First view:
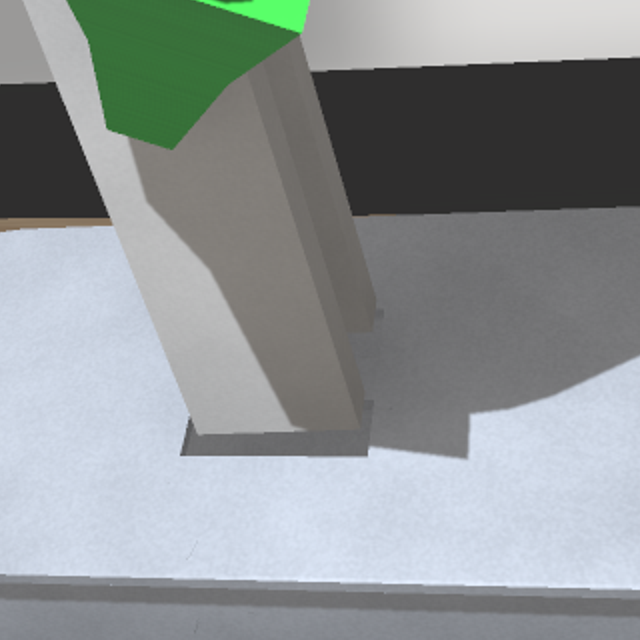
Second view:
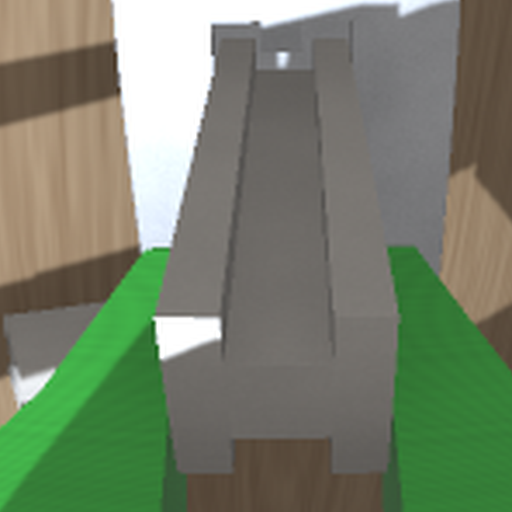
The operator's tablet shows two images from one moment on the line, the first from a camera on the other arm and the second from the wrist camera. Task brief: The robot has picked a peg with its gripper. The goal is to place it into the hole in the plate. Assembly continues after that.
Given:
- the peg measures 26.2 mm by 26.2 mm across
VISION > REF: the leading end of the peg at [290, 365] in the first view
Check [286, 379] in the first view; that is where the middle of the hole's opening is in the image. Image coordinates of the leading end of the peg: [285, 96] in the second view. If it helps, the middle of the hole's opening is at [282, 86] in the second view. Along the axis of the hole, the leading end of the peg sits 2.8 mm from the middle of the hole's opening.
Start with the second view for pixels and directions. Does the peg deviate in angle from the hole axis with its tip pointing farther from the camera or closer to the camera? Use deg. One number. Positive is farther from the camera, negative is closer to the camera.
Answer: 3
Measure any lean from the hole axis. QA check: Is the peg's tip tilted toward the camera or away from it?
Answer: The tip is tilted 3° away from the camera.
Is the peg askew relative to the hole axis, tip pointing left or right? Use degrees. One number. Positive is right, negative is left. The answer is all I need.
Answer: 0
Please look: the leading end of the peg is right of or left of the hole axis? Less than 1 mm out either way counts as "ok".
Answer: ok
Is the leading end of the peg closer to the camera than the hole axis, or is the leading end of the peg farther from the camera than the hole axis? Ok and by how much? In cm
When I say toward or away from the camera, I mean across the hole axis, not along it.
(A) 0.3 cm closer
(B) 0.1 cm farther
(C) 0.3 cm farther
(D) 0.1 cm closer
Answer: B
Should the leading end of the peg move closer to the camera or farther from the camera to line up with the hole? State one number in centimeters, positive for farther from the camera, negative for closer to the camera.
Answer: -0.1
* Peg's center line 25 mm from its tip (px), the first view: [251, 253]
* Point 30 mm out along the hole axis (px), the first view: [249, 244]
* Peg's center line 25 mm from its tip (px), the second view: [284, 150]
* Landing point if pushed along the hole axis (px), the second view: [285, 90]
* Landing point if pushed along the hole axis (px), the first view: [293, 376]
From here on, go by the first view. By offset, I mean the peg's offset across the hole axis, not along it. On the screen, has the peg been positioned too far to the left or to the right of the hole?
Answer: It has been positioned too far to the right.
